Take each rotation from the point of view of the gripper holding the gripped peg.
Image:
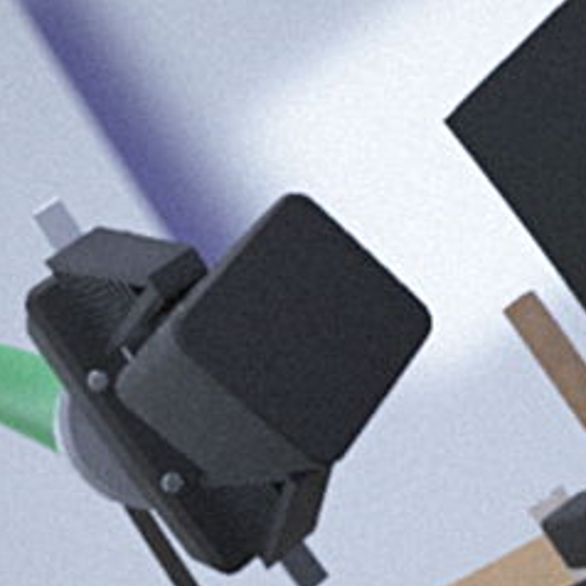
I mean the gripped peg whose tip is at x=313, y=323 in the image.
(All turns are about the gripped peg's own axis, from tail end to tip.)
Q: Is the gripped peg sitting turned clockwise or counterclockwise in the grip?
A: Clockwise
